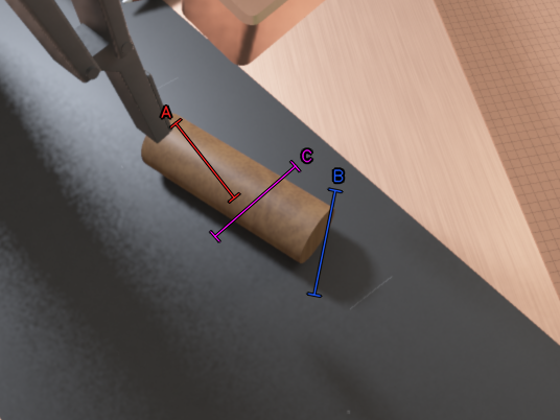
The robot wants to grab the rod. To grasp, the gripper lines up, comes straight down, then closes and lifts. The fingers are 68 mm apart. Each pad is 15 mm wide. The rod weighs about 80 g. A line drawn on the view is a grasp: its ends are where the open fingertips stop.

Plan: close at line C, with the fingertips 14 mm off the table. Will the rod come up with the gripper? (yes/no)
yes
